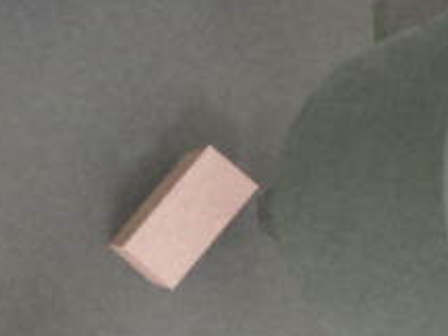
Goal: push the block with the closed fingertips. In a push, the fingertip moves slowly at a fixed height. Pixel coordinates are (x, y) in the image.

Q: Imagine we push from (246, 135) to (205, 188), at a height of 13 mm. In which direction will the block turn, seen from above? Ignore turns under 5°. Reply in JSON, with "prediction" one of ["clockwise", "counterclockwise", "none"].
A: {"prediction": "none"}
